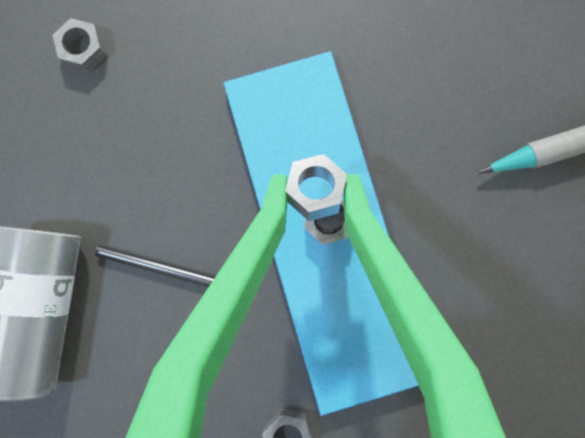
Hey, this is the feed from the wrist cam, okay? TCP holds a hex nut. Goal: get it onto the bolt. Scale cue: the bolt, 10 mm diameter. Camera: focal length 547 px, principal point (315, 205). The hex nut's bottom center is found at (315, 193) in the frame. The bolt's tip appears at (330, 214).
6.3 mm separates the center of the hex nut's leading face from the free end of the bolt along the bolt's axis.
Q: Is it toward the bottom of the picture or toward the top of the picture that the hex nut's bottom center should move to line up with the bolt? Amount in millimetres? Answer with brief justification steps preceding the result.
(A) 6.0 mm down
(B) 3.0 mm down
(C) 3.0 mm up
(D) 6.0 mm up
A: Bottom at (315, 193), bolt at (330, 214)
Gap along the axis ≈ 6.3 mm
Pushed straight on, it lands at (315, 195)
Its miss has a component of 19.0 px toward the top of the picture
Scale that way ≈ 3.18 px/mm
Offset = 19.0 / 3.18 = 6.0 mm
So: A
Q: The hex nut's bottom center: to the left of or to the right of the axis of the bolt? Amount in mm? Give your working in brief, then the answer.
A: Bottom at (315, 193), bolt at (330, 214)
Gap along the axis ≈ 6.3 mm
Pushed straight on, it lands at (315, 195)
Its miss has a component of 15.1 px to the left
Scale that way ≈ 3.2 px/mm
Offset = 15.1 / 3.2 = 4.7 mm
So: left, 4.7 mm
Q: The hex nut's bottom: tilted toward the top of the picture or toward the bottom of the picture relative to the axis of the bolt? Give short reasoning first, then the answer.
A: Bottom at (315, 193)
10 mm back along its center line: (316, 180)
If it were straight, that would be at (315, 189)
The difference has a component of 9.5 px toward the top of the picture
At about 3.49 px/mm, that's 9.5 / 3.49 = 2.7 mm
Its top leans asin(2.7 / 10) = 16° that way, so its bottom points toward the bottom of the picture
So: down
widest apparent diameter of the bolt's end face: 31 px
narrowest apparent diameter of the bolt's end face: 30 px
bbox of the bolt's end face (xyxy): [315, 199, 345, 230]
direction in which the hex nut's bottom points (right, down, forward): [-0.03, 0.36, 0.93]
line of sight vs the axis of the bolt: 4°
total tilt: 16°
